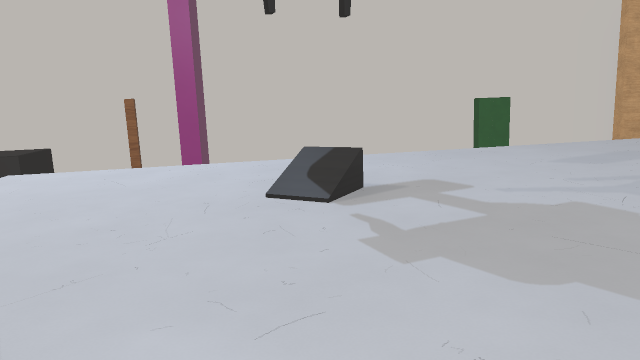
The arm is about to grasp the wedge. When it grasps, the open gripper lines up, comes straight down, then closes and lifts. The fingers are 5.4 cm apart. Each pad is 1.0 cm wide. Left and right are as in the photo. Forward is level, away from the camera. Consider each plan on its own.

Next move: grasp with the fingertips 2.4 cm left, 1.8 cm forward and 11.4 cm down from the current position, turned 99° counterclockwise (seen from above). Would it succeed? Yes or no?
No

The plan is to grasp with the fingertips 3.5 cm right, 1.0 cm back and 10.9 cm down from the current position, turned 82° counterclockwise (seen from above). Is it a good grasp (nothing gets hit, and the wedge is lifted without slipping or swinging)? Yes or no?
No

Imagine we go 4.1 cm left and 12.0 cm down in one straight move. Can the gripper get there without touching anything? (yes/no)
no
